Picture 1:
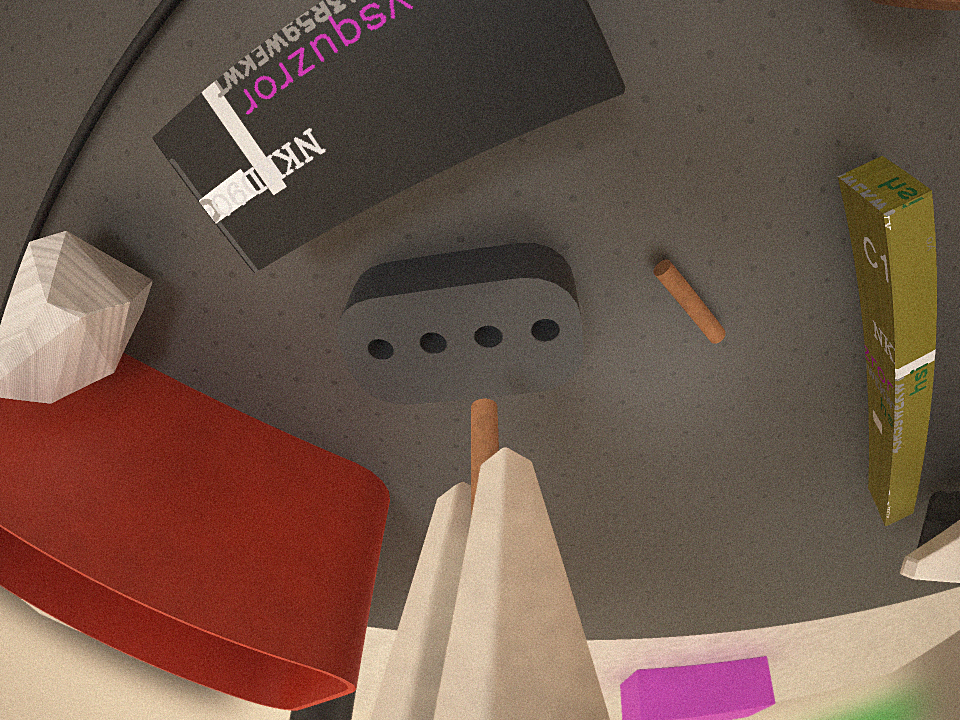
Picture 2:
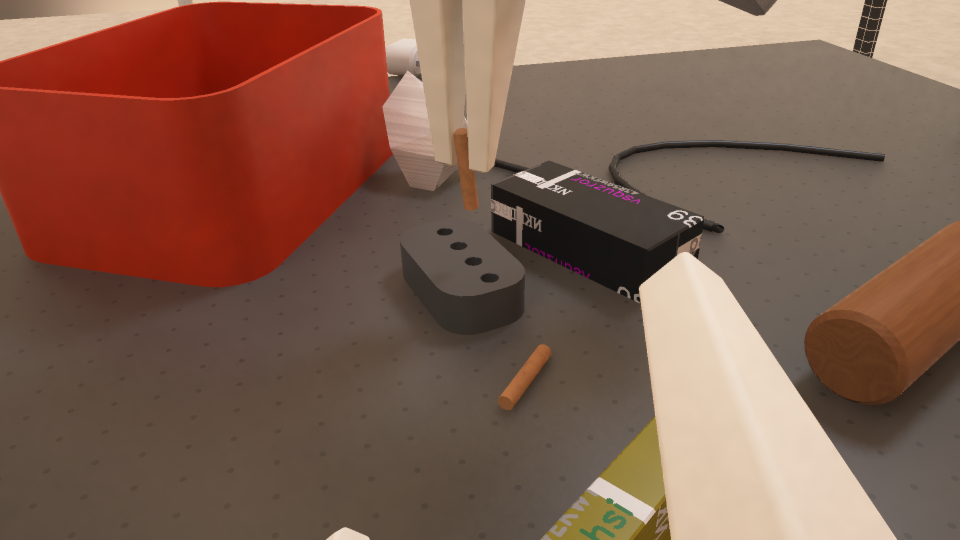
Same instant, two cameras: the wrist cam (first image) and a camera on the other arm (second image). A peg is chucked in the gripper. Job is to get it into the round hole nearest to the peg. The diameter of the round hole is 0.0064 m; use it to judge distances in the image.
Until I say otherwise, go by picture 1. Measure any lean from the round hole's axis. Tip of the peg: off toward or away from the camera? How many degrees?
Toward, 6°

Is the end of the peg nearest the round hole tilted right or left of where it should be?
left
